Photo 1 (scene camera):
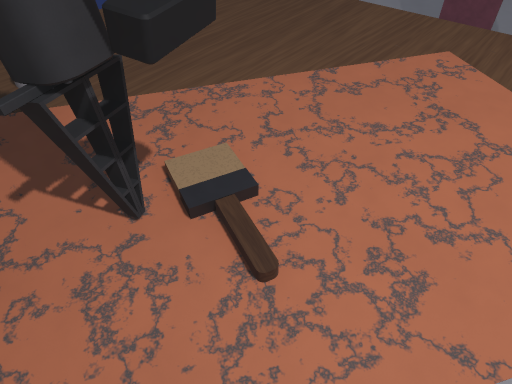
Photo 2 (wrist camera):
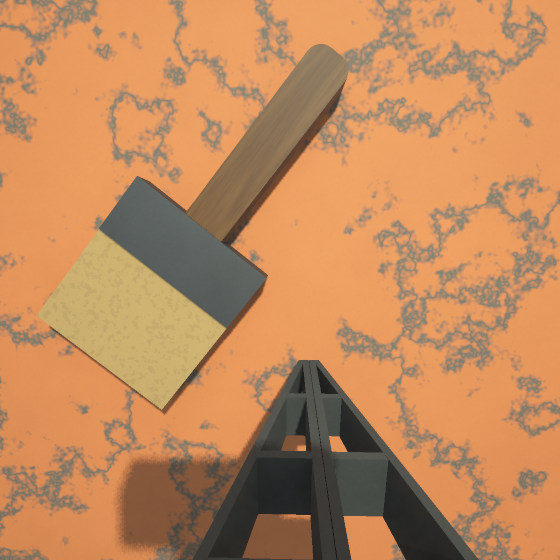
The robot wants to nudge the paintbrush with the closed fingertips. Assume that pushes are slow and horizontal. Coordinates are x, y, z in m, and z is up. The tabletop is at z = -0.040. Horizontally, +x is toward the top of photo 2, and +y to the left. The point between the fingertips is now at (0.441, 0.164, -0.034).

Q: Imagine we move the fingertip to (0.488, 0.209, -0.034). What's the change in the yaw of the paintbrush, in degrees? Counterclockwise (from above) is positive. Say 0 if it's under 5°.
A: 0

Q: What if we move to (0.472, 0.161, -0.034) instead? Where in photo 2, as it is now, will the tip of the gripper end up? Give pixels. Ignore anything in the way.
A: (316, 303)

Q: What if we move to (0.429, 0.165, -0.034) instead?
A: (306, 399)

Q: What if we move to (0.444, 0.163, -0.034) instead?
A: (311, 366)

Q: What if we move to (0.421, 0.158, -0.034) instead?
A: (320, 418)
